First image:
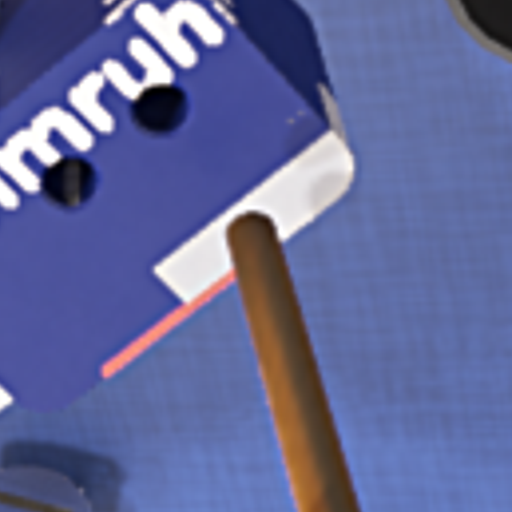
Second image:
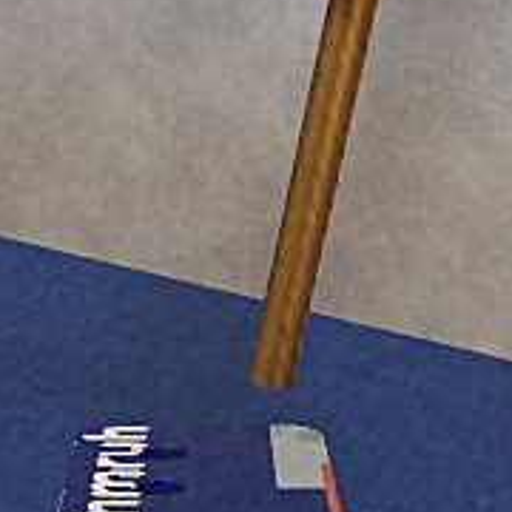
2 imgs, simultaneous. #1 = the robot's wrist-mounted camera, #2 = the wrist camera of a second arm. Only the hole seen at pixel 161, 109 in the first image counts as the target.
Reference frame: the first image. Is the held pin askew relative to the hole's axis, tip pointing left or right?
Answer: left

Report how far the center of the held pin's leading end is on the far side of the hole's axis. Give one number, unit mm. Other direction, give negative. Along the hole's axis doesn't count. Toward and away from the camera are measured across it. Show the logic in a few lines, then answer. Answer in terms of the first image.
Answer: The first image: tip at x=250, y=232, hole at x=161, y=109
The second image: tip at x=269, y=381, hole at x=161, y=451
Let g be the gap along the axis, d the offset away from the first image's camera, and s the offset to the right in the first image
s ≈ 6.5 mm
In the first image it looks 12.3 mm out along the axis: 0.41 g + 0.91 d - 0.03 s = 12.3
In the second image it looks 7.8 mm out along the axis: 0.95 g - 0.17 d + 0.26 s = 7.8
Solving: g = 8.2 mm, d = 10.0 mm
Answer: 10.0

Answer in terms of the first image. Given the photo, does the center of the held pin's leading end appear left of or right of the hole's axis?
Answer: right

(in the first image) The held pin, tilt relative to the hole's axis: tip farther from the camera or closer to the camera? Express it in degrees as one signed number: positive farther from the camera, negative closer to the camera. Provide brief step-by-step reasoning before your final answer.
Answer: If it were straight, the held pin would be seen about 28° from end-on
It's seen about 38° from end-on
Its tail end leans 38 - 28 = 10° farther from the camera, so its tip points closer to the camera
Answer: -10

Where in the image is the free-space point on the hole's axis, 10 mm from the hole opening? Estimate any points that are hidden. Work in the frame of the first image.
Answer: x=167, y=155

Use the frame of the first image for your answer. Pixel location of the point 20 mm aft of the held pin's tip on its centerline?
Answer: x=289, y=369

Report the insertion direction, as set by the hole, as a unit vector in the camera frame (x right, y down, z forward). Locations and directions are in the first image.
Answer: [-0.10, -0.48, 0.87]

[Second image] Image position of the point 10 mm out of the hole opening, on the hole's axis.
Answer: x=162, y=365

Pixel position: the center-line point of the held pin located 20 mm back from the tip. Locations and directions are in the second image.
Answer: x=308, y=205

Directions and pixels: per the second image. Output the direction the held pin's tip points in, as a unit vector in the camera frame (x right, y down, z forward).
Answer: [-0.18, 0.92, 0.35]

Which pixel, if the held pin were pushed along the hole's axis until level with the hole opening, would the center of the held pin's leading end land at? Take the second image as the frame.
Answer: x=268, y=452

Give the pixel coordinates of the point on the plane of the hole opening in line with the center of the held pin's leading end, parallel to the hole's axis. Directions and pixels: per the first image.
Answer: x=243, y=193

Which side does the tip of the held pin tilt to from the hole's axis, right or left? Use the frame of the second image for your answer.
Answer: left

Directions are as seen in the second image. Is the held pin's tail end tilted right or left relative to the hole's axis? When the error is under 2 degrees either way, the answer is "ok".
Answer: right
